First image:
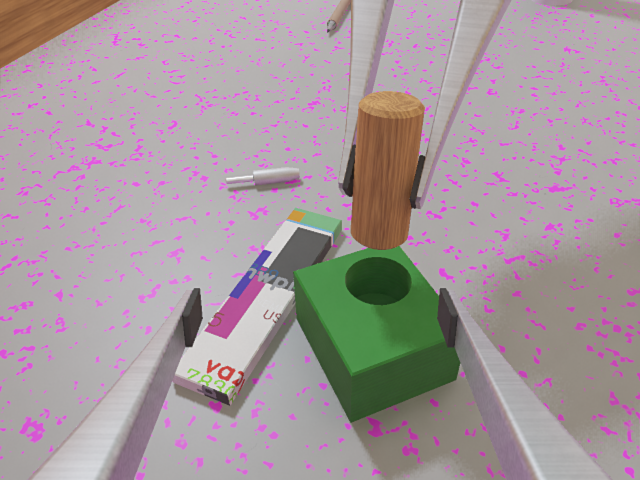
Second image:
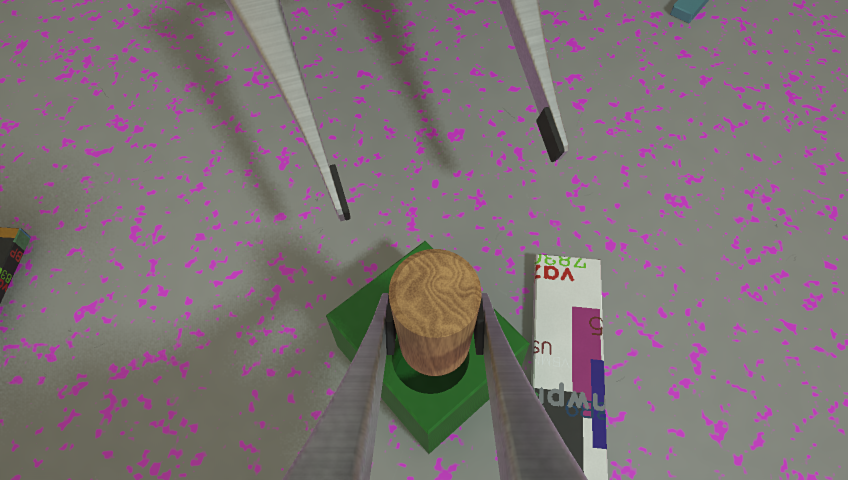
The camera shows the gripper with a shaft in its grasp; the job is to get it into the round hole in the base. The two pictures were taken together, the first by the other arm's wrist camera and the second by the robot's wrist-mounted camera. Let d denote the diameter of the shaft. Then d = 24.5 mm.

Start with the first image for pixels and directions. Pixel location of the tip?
(378, 235)

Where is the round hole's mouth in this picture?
(378, 280)

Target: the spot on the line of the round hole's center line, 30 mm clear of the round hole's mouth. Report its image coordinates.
(381, 229)

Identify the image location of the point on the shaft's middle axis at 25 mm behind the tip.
(383, 184)

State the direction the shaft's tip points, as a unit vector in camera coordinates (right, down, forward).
[-0.02, 0.83, 0.56]

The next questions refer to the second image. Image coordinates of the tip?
(434, 341)

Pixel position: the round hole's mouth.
(430, 355)

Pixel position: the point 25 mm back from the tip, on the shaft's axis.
(434, 323)

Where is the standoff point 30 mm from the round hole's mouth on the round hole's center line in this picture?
(430, 325)

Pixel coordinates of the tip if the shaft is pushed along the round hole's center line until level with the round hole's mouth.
(434, 364)

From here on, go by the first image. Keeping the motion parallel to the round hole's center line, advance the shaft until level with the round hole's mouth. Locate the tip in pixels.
(376, 274)

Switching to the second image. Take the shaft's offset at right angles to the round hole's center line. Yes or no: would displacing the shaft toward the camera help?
No

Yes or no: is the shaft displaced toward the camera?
Yes

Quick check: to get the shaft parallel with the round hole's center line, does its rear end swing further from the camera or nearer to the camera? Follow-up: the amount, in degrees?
8.5 deg further

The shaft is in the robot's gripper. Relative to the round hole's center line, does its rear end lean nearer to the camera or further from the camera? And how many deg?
8.5 deg nearer

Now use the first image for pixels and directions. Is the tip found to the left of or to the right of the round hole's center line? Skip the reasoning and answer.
left

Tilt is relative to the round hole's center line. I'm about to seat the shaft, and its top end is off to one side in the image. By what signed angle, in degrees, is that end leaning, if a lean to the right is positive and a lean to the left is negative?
1.6°

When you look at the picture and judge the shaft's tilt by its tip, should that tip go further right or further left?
The tip should go further right.
